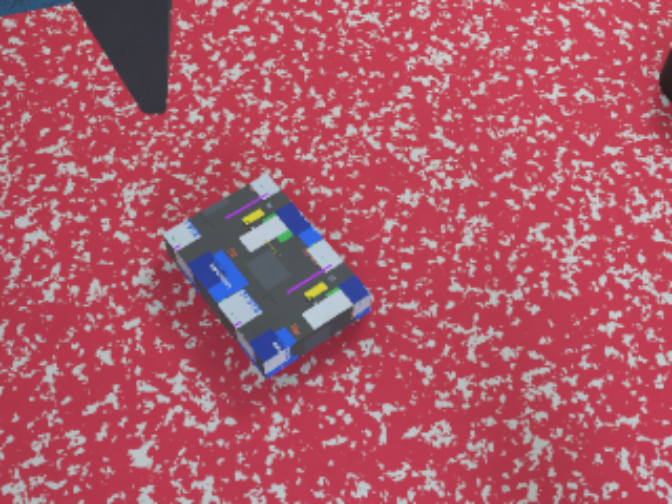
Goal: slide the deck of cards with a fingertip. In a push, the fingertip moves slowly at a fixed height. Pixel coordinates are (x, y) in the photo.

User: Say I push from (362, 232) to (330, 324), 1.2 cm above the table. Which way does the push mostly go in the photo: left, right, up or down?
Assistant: down

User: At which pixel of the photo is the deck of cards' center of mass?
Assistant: (266, 272)

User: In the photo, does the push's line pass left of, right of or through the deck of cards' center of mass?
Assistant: Right of it

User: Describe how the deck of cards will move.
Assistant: It slides, and turns clockwise by about 25° (seen from above).
